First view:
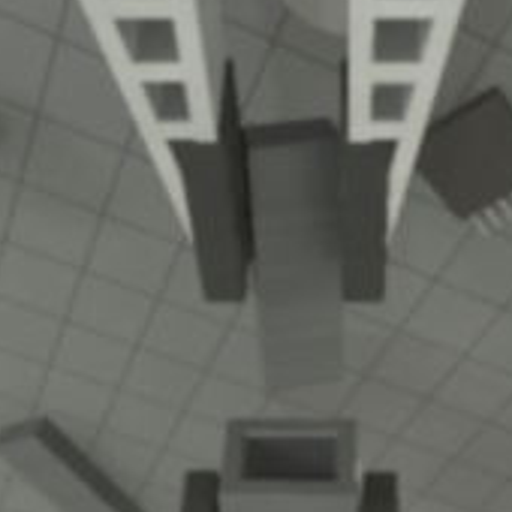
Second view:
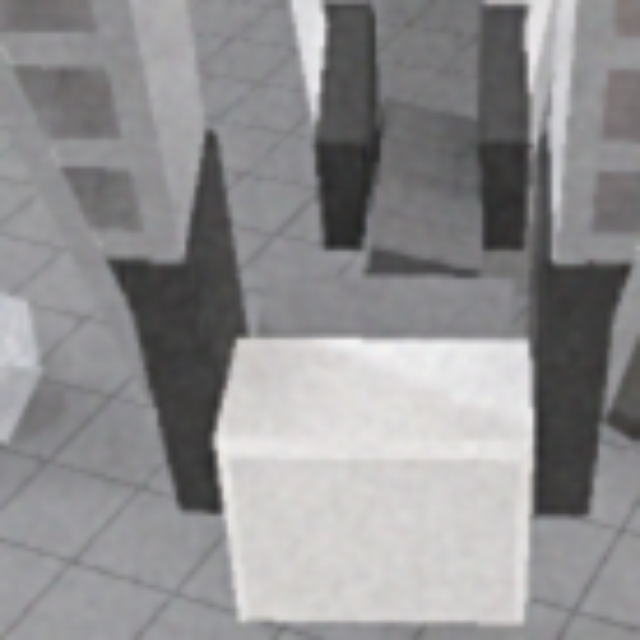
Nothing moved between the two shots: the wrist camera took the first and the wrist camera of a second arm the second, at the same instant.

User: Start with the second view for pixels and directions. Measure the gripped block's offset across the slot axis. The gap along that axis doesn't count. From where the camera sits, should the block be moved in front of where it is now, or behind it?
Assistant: in front
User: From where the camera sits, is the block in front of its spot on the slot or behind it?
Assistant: behind
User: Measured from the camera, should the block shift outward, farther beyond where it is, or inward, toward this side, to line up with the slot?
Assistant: Inward
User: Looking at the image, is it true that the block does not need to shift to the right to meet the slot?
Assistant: Yes
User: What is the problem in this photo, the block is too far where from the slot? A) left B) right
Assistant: B
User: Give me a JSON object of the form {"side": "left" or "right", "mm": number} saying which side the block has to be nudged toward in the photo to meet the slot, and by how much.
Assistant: {"side": "left", "mm": 2.9}
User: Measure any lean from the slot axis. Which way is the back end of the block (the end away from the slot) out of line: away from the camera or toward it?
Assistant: Away from the camera
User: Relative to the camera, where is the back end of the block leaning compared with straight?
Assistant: Away from the camera
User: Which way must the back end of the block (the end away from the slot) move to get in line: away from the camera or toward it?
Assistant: Toward it
